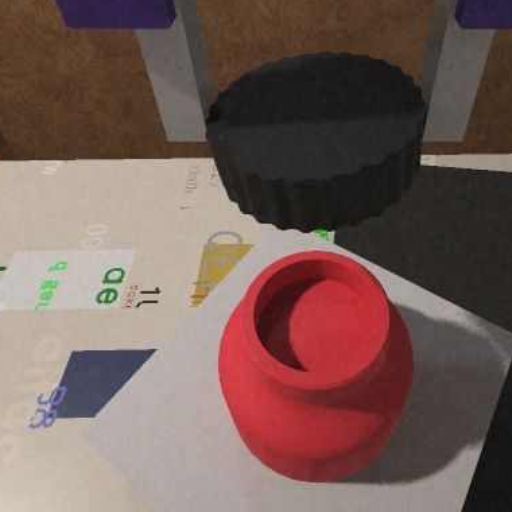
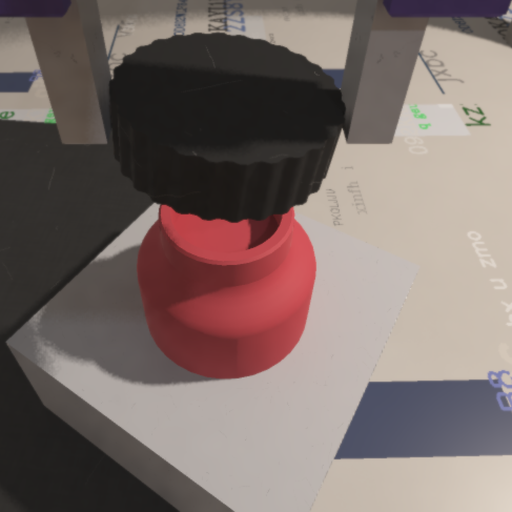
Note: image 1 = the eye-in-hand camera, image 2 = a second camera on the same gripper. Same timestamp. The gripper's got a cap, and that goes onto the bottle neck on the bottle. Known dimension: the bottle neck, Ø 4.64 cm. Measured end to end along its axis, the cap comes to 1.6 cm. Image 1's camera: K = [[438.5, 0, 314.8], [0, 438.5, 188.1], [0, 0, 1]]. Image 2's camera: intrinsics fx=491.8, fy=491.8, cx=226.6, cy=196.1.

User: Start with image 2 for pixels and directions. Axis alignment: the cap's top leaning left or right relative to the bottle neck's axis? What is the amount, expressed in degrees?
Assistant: Right, 6°
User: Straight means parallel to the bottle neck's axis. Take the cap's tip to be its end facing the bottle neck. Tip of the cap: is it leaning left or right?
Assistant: Left.
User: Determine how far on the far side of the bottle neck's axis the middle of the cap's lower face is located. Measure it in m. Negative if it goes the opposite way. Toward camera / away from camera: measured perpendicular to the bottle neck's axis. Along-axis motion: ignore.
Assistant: -0.021
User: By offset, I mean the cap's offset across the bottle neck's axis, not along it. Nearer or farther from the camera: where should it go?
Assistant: farther
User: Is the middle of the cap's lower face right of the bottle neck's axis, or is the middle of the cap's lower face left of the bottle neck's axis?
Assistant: Left
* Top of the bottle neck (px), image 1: [315, 310]
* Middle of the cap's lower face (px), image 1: [319, 155]
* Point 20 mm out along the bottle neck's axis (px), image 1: [316, 272]
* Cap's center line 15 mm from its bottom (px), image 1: [313, 108]
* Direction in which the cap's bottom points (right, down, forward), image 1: [0.11, 0.71, 0.70]
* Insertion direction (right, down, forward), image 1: [0.00, 0.71, 0.71]
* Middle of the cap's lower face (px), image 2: [222, 143]
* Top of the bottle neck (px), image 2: [226, 209]
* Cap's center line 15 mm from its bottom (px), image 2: [229, 91]
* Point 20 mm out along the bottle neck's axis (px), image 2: [226, 164]
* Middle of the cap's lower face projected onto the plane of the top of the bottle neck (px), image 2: [223, 256]
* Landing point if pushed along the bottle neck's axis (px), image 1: [318, 255]
